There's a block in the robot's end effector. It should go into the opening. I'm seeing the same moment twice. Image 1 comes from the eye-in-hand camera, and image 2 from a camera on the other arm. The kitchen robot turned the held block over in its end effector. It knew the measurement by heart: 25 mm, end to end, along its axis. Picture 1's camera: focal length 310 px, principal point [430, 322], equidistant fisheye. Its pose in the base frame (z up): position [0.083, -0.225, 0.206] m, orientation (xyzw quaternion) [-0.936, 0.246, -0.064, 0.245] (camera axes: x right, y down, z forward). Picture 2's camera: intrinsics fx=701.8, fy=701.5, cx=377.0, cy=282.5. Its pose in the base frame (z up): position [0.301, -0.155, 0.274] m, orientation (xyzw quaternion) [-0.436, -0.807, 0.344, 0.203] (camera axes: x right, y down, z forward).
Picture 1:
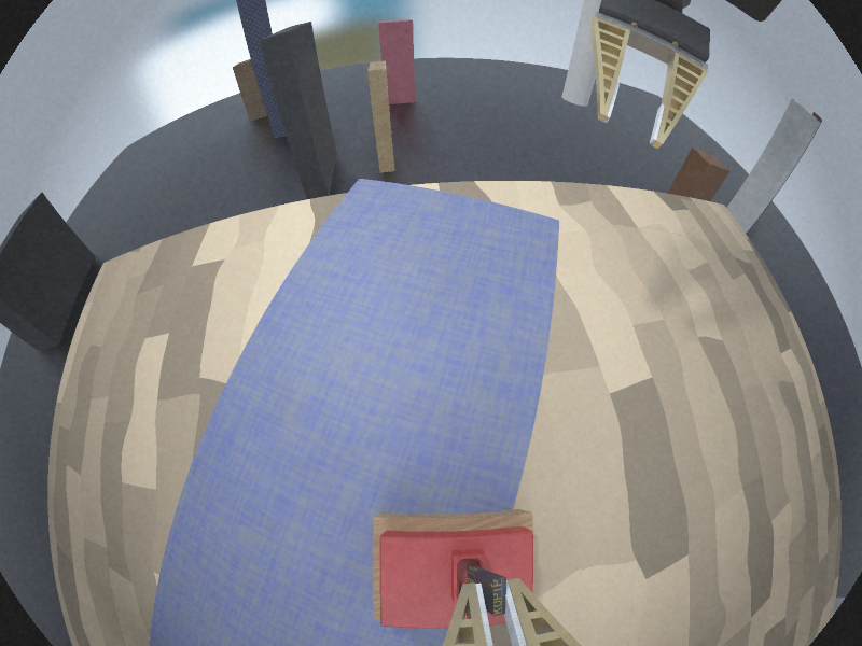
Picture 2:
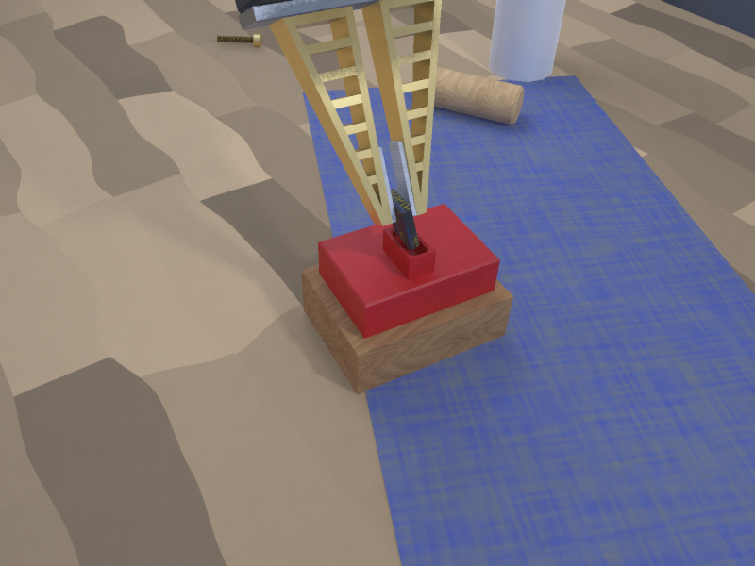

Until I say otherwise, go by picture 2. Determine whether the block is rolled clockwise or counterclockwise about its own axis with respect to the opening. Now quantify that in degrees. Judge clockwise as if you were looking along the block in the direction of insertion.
0 degrees
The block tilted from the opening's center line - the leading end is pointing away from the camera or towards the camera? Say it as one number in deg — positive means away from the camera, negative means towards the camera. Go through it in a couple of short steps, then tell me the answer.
Leading end at [406, 237]
20 mm back along its center line: [399, 208]
If it were straight, that would be at [408, 203]
The difference has a component of 5.1 px towards the camera
At about 1.34 px/mm, that's 5.1 / 1.34 = 3.8 mm
Its tail end leans asin(3.8 / 20) = 11° that way, so its leading end points away from the camera
So: 11
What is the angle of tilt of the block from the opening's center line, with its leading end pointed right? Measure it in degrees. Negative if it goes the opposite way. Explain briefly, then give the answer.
Leading end at [406, 237]
20 mm back along its center line: [399, 208]
If it were straight, that would be at [408, 203]
The difference has a component of 8.9 px left
At about 2.23 px/mm, that's 8.9 / 2.23 = 4.0 mm
Its tail end leans asin(4.0 / 20) = 12° that way, so its leading end points right
So: 12
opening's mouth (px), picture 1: [469, 580]
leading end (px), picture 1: [472, 582]
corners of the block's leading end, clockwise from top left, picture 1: [466, 567], [478, 565], [478, 597], [467, 599]
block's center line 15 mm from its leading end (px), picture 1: [487, 590]
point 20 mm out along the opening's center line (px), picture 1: [476, 595]
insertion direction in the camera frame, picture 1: [0.00, 0.49, 0.87]
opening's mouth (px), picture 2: [409, 239]
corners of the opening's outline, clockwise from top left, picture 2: [390, 230], [407, 225], [429, 249], [411, 255]
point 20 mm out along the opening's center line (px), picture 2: [412, 205]
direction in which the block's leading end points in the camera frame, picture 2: [0.19, 0.59, 0.79]
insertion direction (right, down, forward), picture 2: [-0.03, 0.73, 0.68]
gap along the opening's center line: 1.2 mm
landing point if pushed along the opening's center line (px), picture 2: [406, 239]
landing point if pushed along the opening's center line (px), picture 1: [472, 582]
